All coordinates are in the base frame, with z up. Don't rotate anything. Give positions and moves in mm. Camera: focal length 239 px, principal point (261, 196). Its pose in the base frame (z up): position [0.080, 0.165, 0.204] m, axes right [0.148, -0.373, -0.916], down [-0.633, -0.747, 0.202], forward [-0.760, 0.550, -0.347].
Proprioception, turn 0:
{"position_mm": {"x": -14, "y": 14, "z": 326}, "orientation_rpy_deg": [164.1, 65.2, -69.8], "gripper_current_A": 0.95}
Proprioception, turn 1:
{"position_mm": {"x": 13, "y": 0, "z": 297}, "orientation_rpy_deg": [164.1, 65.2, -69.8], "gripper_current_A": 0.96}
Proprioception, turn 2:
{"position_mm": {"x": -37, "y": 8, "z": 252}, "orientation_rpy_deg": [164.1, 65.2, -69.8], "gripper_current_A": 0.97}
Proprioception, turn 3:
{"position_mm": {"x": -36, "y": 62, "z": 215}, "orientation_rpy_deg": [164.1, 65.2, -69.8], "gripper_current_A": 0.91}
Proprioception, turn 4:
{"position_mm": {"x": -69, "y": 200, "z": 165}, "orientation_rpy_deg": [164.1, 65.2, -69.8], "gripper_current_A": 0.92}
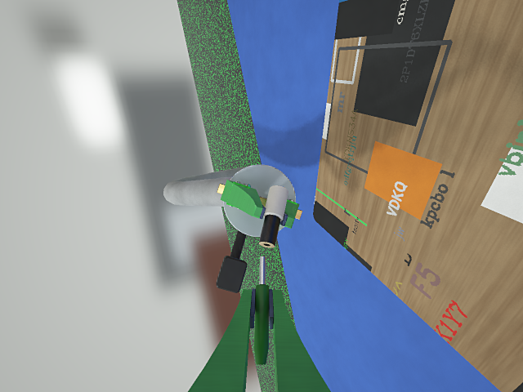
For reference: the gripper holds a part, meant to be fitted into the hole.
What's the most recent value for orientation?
[164.1, 65.2, -69.8]
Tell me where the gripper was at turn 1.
{"x": 13, "y": 0, "z": 297}
